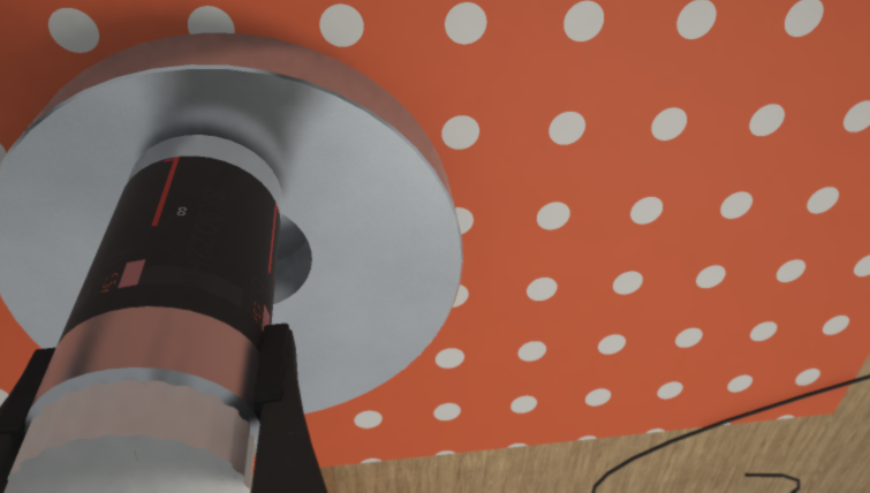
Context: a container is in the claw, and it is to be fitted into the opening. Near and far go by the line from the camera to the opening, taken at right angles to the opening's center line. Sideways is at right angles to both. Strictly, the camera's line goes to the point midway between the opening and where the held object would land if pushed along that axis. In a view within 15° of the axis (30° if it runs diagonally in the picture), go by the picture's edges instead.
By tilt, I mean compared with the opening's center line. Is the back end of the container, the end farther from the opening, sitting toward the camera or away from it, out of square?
Away from it

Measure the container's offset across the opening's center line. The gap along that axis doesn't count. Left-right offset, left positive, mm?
15 mm

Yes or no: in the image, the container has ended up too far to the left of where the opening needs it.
Yes

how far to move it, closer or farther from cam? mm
farther, 25 mm

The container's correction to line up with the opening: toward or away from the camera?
Away

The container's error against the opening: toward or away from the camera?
Toward
